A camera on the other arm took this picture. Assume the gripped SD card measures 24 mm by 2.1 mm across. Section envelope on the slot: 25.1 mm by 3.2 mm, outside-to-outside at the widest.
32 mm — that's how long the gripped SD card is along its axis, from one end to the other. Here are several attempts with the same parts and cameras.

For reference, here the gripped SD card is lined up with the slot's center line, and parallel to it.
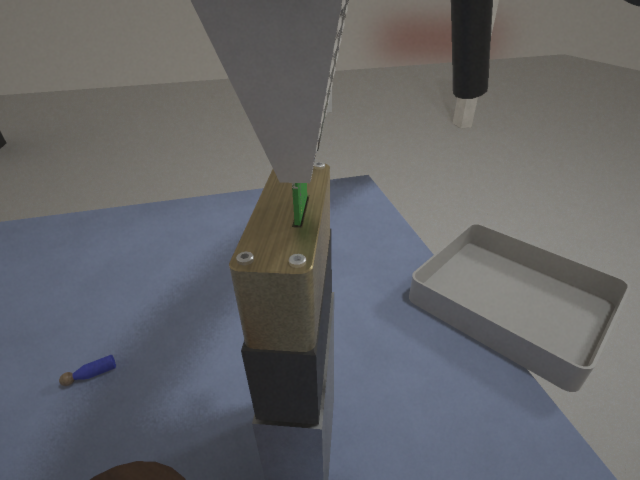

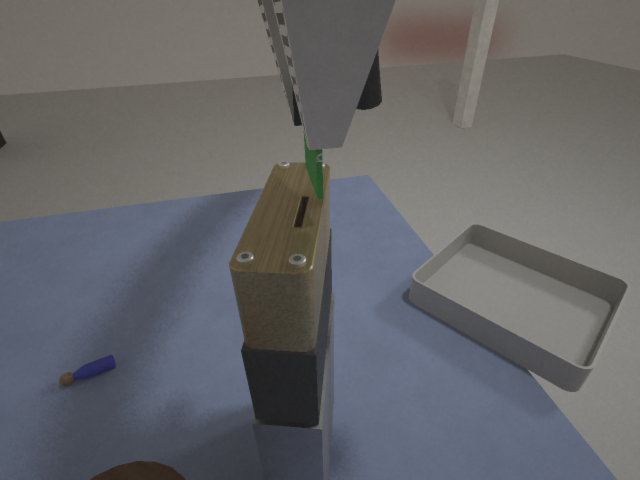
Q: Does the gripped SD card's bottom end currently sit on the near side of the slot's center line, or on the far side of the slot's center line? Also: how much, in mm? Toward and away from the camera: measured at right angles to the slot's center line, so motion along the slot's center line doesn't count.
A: 1 mm to the far side
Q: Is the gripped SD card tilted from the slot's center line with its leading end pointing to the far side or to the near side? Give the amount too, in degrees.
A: 7.1° to the far side
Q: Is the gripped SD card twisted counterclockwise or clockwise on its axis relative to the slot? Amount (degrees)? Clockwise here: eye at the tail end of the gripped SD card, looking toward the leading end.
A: 17.8° counterclockwise

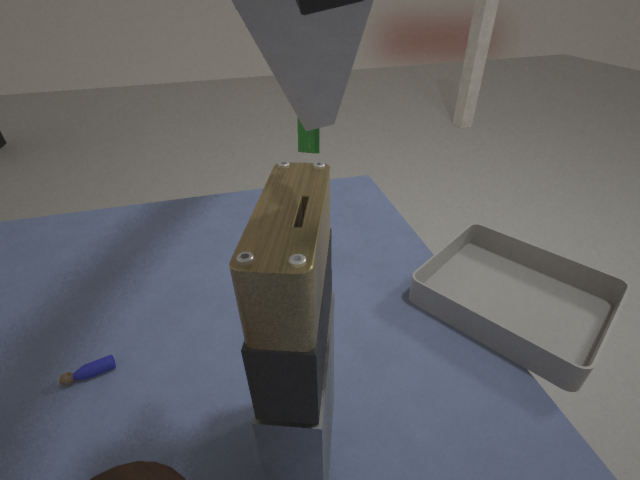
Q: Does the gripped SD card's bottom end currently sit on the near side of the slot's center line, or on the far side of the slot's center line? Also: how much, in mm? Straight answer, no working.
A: 10 mm to the far side
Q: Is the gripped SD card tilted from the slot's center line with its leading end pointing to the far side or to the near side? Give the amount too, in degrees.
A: 20.5° to the near side
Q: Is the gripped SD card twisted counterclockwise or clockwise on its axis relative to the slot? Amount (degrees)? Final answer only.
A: 23.7° counterclockwise

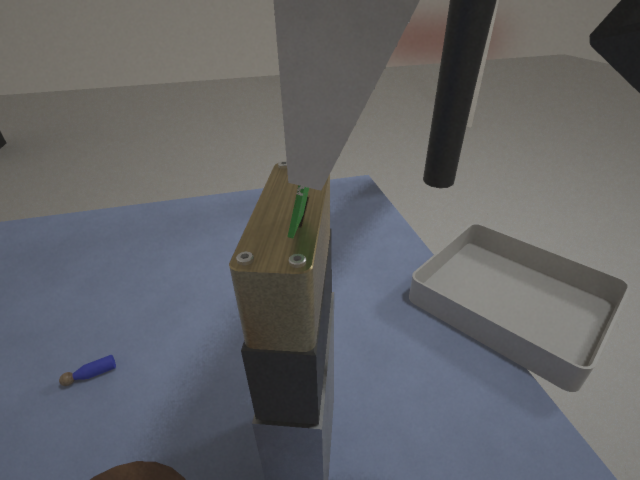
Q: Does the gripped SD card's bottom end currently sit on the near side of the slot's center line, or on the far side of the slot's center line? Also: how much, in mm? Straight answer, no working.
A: 16 mm to the near side
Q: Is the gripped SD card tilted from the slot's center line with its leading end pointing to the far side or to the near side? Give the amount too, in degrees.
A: 9.0° to the near side
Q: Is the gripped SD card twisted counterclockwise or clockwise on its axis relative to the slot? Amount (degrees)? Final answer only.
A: 1.9° clockwise

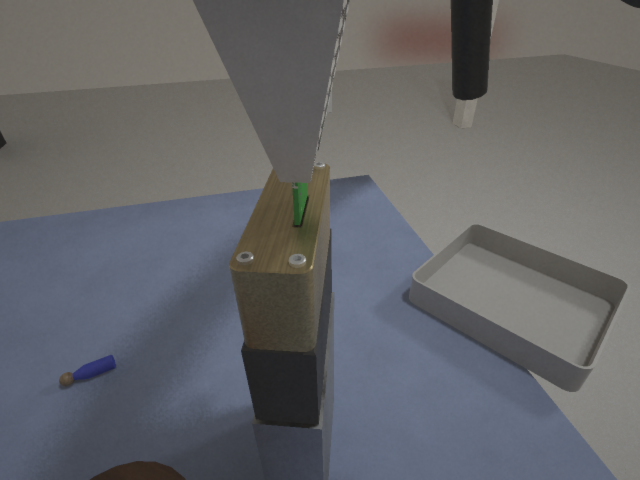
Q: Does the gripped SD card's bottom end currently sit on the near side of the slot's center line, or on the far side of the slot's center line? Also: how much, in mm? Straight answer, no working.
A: 0 mm
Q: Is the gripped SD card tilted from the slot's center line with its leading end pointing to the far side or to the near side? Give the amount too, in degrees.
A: 0.1° to the near side
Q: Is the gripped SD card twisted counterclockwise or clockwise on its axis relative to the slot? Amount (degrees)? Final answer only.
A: 0.0°

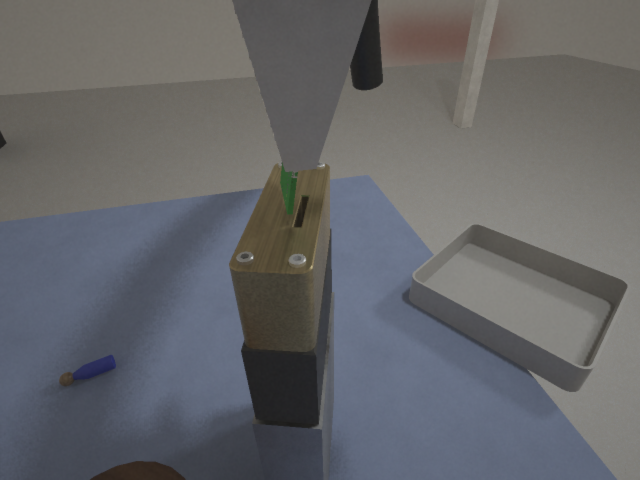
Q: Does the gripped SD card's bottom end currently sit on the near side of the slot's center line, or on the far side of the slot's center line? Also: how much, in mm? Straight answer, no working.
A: 1 mm to the far side
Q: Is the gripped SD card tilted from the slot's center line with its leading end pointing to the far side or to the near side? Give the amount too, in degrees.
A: 3.3° to the far side
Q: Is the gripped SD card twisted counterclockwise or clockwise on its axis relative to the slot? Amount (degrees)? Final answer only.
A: 16.9° counterclockwise

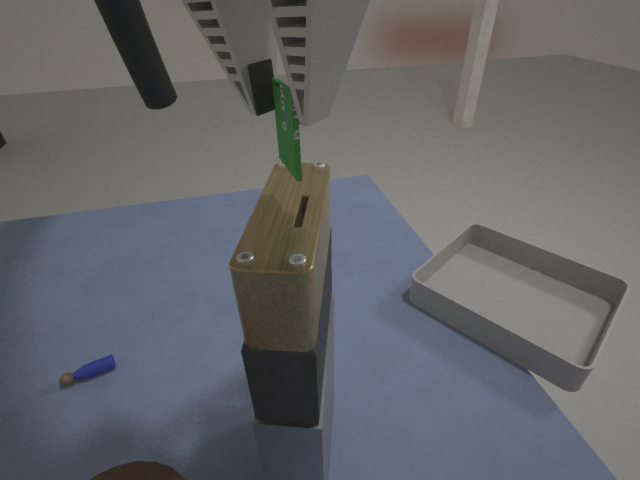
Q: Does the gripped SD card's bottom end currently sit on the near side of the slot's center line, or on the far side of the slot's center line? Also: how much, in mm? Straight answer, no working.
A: 4 mm to the far side
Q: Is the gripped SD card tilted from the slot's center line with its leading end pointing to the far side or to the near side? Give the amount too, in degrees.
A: 0.2° to the near side
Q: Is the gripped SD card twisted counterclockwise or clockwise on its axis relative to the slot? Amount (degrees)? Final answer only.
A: 26.4° counterclockwise
